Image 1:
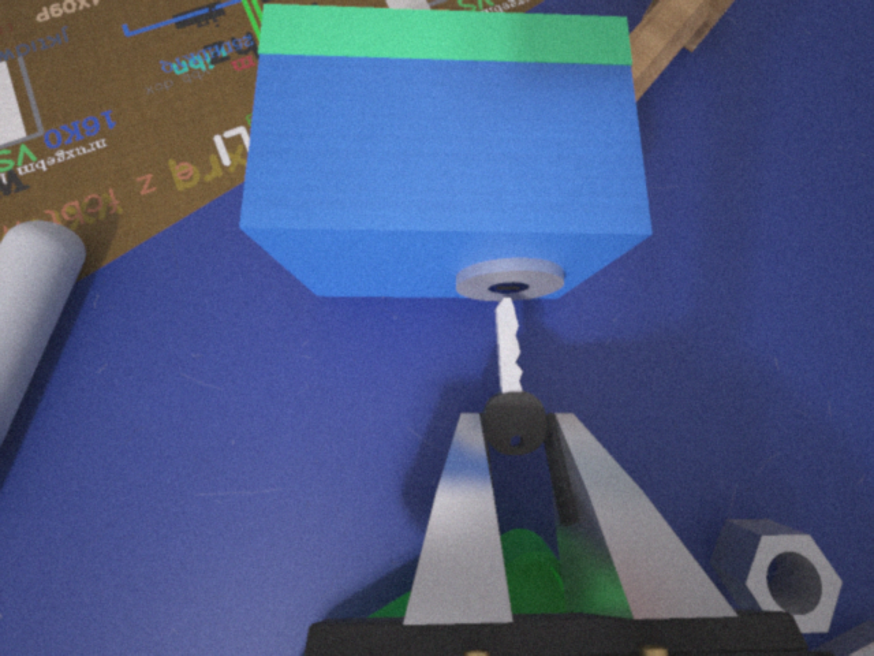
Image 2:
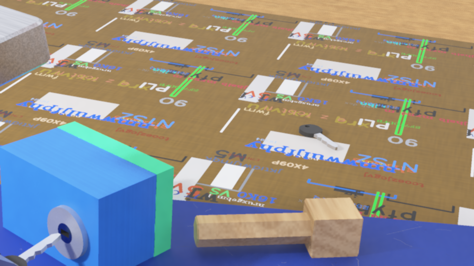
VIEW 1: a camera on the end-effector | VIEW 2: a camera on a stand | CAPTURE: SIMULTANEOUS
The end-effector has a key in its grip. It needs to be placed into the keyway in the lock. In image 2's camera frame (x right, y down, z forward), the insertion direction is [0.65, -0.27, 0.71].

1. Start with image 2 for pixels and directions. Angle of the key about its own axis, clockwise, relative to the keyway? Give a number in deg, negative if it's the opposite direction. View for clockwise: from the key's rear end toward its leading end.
0.5

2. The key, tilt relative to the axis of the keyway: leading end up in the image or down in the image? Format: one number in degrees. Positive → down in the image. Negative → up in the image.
-8.5

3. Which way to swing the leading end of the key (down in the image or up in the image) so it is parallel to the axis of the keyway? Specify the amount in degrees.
Down, 8.5 degrees

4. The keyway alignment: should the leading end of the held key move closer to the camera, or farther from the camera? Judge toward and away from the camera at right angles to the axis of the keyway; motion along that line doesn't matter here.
Closer
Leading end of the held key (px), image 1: [506, 298]
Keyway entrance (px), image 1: [508, 288]
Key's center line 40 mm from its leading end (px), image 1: [514, 432]
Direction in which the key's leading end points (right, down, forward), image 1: [-0.06, -1.00, 0.05]
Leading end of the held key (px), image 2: [59, 235]
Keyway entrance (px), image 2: [64, 233]
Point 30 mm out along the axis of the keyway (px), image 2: [21, 252]
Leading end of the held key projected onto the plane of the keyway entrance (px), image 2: [64, 233]
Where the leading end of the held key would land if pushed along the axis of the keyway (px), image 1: [505, 288]
